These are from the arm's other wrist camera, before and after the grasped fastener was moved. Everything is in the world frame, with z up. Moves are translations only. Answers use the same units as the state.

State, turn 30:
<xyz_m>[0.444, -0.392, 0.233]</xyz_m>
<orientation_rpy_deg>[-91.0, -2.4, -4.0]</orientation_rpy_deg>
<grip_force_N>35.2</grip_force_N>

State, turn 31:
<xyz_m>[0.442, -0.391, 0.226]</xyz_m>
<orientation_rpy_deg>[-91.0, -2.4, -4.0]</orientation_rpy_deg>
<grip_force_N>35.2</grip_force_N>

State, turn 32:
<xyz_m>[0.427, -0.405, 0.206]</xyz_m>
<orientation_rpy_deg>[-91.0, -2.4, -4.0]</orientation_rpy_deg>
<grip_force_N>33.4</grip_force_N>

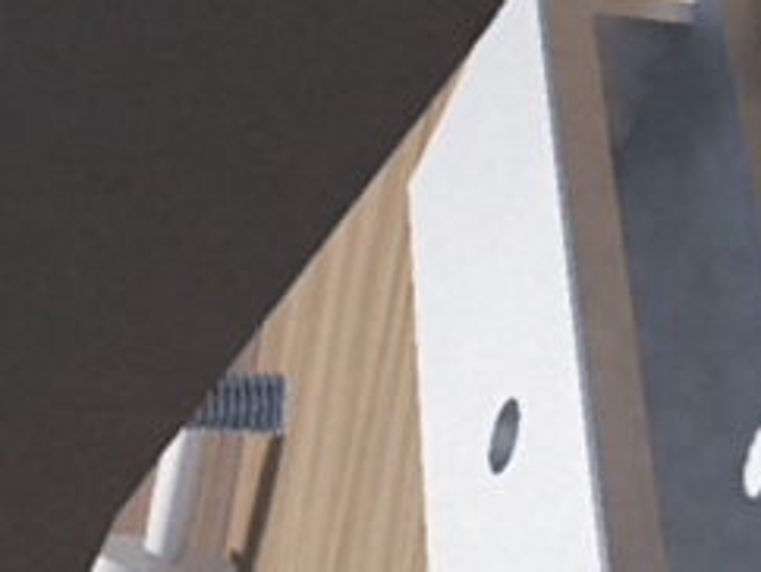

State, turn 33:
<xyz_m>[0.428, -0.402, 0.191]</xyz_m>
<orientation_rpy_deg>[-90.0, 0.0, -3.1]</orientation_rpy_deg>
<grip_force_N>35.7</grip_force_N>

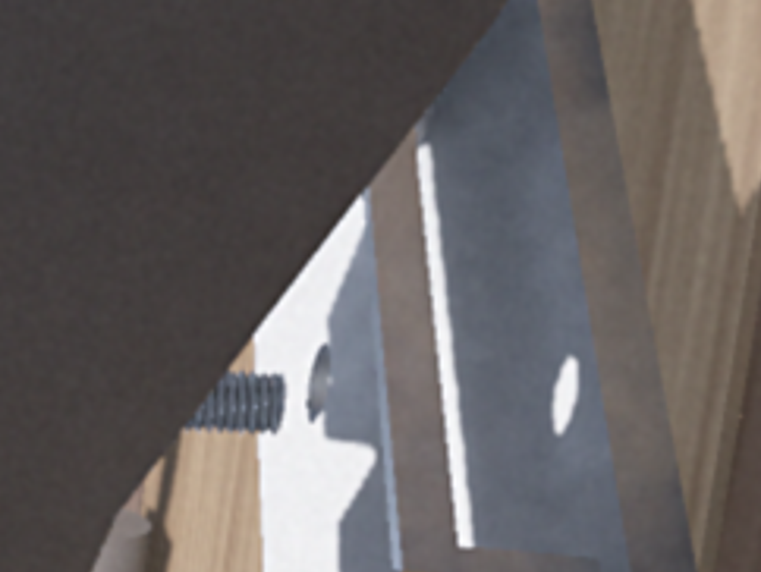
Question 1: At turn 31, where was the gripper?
[0.442, -0.391, 0.226]
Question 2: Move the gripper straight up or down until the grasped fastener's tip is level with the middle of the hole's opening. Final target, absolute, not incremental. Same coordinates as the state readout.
[0.428, -0.402, 0.188]
